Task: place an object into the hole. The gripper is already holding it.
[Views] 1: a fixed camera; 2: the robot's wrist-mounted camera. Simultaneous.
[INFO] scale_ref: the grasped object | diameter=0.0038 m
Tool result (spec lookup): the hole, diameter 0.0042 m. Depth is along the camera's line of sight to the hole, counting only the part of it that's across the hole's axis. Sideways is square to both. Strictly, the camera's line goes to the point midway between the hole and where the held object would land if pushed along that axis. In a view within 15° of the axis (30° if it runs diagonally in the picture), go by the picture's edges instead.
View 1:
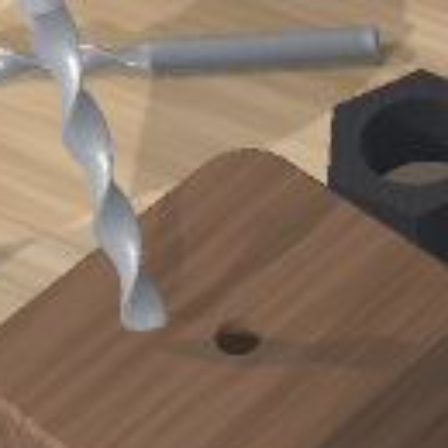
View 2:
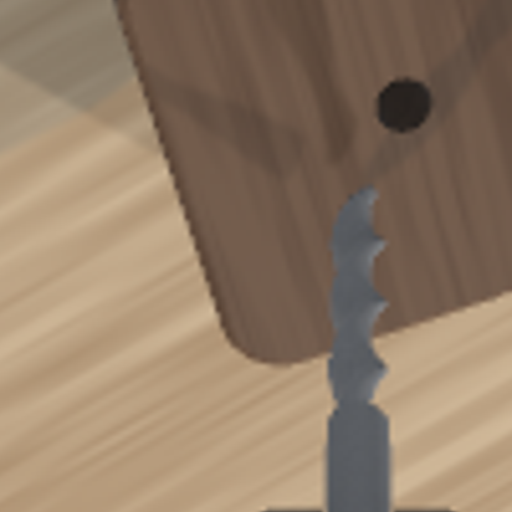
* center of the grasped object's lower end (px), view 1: (145, 323)
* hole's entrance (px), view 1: (239, 336)
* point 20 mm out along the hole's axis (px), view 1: (209, 177)
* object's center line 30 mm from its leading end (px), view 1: (54, 36)
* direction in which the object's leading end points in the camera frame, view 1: [0.15, 0.82, 0.55]
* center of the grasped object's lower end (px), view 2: (358, 206)
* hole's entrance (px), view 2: (404, 105)
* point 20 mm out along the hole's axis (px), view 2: (468, 213)
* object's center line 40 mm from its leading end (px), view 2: (358, 484)
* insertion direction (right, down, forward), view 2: [-0.20, -0.39, 0.90]
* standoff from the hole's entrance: 2.6 mm
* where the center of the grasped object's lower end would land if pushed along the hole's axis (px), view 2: (351, 192)
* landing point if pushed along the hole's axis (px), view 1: (149, 342)

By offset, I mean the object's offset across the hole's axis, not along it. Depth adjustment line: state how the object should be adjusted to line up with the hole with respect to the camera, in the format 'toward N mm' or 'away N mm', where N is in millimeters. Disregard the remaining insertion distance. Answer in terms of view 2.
toward 4.1 mm

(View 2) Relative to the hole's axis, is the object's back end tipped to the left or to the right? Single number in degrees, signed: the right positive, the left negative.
-10

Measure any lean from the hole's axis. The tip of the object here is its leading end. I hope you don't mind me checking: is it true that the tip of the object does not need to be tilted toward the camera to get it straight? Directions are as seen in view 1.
Yes

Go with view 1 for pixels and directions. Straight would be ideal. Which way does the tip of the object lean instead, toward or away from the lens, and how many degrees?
Toward the lens, 11°
